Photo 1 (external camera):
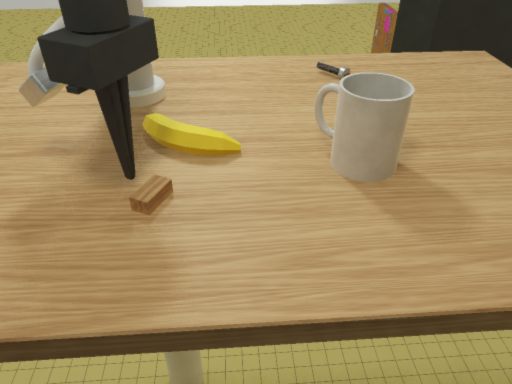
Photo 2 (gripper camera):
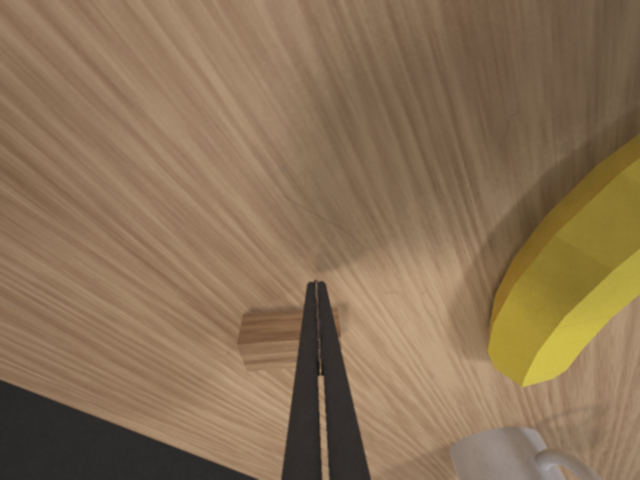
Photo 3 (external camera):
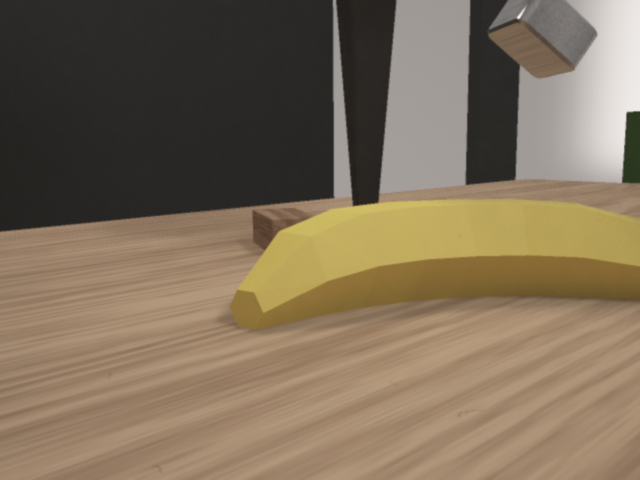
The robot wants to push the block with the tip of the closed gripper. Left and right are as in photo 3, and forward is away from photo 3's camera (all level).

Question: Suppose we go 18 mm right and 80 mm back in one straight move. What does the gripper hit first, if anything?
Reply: The banana
